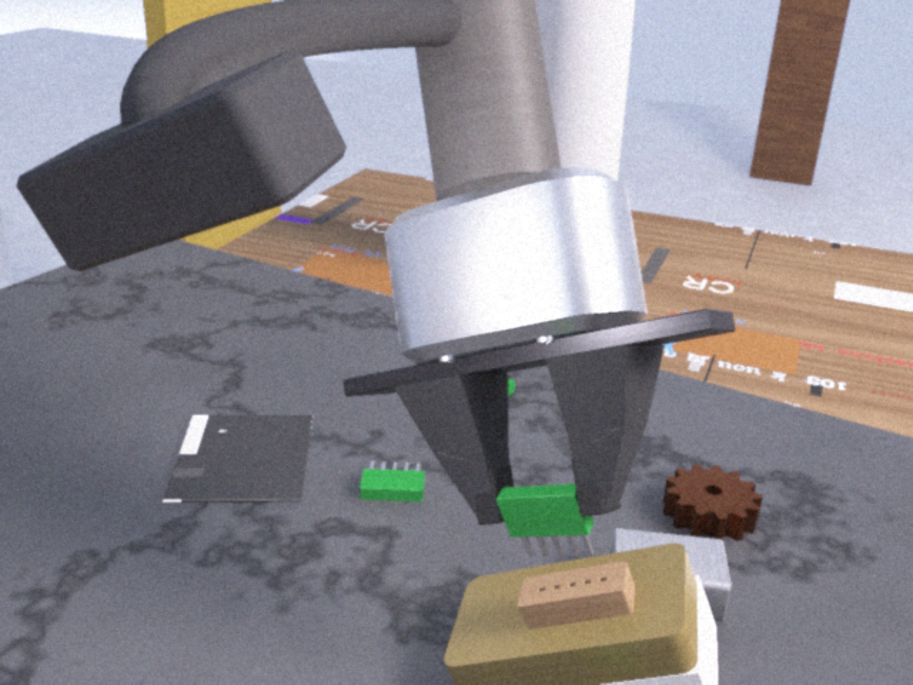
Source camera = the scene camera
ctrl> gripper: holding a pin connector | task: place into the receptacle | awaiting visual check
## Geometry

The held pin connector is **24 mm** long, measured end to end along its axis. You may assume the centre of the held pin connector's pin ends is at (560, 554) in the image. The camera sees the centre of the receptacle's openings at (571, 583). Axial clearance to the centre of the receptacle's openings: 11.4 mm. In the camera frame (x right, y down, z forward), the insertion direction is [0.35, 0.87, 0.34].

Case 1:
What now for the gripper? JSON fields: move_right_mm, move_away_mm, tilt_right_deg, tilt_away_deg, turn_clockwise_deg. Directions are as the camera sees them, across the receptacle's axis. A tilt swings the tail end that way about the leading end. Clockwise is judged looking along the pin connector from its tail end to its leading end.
{"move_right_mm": -0.1, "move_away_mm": 0.0, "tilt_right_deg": -1, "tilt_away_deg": 1, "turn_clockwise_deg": -12}
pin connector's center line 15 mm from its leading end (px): (546, 515)
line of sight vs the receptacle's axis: 55 degrees
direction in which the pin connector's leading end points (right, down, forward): [0.33, 0.88, 0.35]
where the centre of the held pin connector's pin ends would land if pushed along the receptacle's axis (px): (572, 583)
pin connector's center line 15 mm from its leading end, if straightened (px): (545, 515)
